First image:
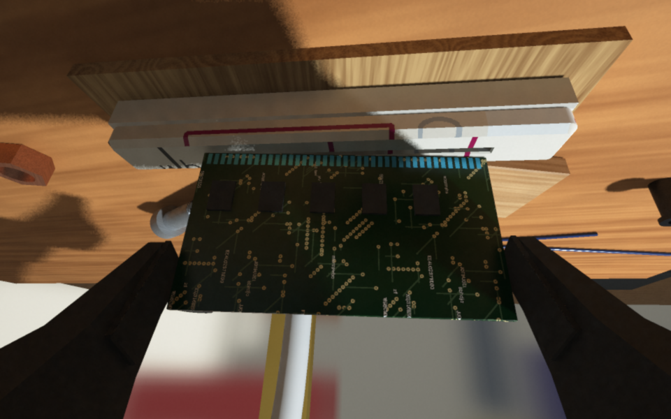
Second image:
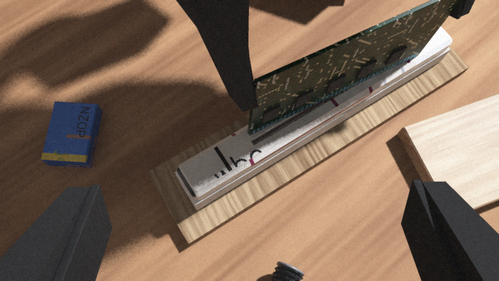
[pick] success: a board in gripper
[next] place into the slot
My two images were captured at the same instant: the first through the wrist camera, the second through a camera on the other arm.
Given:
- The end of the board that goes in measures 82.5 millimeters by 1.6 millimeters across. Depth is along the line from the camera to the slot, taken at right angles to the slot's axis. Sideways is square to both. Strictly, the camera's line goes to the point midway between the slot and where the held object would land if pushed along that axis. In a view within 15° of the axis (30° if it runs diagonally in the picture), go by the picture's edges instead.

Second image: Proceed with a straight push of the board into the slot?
Not yet. Turn the board 5.1° anticlockwise, as seen from its rear end. Then slide it straight in.
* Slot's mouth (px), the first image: x=344, y=154
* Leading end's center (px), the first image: x=343, y=156
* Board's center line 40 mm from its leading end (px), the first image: x=339, y=294
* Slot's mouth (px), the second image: x=336, y=92
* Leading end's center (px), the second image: x=336, y=92
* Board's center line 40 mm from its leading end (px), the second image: x=364, y=38
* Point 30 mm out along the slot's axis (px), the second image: x=354, y=53
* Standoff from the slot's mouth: 0.5 mm
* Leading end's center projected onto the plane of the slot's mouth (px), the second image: x=336, y=93
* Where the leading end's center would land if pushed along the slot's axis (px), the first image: x=343, y=154
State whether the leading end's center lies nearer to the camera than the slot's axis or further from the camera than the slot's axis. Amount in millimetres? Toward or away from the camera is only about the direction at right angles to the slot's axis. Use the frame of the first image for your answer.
0.0 mm
